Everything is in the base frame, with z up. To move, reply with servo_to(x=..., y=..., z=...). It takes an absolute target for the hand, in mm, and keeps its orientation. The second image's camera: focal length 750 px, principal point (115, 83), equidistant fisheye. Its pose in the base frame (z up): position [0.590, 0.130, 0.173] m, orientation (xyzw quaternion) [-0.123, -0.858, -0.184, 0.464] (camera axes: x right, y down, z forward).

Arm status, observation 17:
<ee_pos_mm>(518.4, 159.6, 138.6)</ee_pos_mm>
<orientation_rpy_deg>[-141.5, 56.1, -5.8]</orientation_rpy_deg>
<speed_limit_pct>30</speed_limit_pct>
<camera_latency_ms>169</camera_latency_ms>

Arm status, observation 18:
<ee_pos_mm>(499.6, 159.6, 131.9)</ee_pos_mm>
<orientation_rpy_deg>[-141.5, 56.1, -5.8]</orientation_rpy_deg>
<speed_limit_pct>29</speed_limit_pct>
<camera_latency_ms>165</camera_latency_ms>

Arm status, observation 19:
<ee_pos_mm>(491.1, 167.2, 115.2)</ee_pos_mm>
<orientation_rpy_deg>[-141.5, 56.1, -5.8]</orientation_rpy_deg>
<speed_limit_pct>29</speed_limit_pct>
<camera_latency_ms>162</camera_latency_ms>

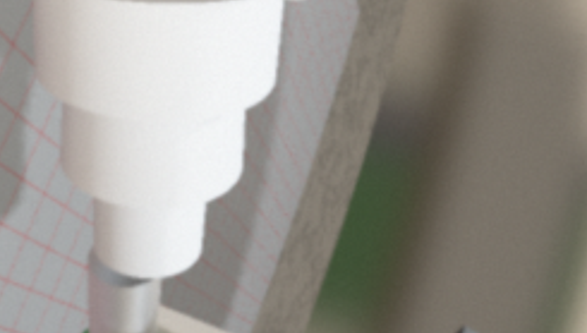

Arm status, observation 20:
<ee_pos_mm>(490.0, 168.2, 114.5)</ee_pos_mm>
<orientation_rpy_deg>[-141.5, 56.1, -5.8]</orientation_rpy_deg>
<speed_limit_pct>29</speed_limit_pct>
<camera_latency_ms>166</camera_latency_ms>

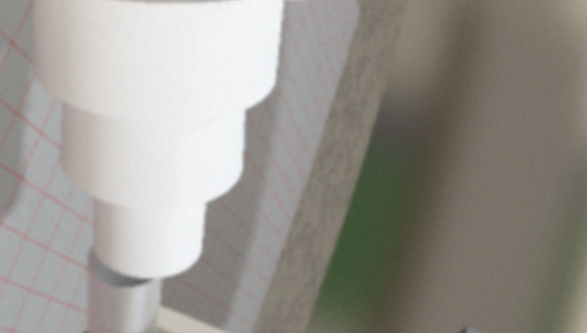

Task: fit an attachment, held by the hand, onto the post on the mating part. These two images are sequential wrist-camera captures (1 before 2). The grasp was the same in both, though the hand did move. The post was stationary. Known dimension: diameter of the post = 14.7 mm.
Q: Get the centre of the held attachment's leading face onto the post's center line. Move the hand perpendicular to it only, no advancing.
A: servo_to(x=492.4, y=168.0, z=111.3)
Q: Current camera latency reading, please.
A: 166 ms
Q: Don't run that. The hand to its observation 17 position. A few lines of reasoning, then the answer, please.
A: Now at (490.0, 168.2, 114.5)
Move by (28.4, -8.6, 24.1)
x: 490.0 + 28.4 = 518.4
y: 168.2 - 8.6 = 159.6
z: 114.5 + 24.1 = 138.6
Final answer: servo_to(x=518.4, y=159.6, z=138.6)
